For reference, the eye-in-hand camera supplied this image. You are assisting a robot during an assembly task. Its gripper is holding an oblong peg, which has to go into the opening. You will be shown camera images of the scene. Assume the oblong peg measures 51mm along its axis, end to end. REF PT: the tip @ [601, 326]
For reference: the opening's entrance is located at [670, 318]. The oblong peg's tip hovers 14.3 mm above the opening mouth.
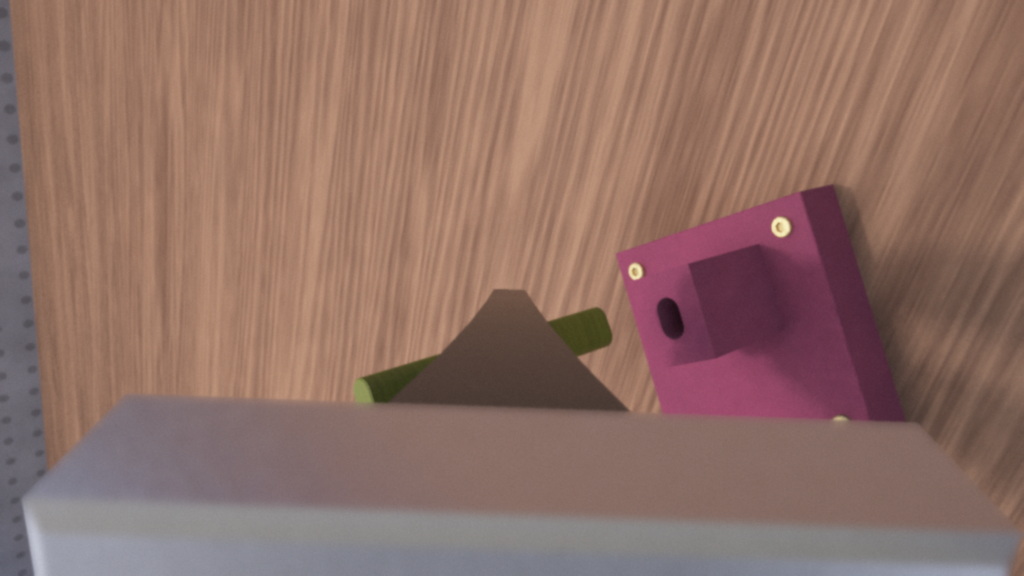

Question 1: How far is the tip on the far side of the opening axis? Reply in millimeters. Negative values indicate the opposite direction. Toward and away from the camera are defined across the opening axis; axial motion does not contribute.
4.0

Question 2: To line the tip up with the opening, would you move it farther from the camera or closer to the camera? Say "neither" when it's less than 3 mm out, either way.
closer

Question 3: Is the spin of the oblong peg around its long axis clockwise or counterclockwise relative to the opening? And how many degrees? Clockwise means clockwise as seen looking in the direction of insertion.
3° counterclockwise

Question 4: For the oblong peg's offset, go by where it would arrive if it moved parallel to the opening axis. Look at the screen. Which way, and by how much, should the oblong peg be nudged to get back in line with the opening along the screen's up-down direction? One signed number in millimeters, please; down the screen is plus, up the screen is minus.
+2.6 mm

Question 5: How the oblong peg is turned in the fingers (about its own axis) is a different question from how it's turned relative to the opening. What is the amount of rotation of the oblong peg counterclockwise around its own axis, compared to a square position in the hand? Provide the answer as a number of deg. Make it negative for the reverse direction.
30
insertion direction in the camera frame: [0.73, -0.19, 0.65]
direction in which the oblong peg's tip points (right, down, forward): [0.73, -0.19, 0.65]
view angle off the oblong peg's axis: 44°
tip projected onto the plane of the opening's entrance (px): [650, 310]
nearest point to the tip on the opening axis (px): [621, 335]
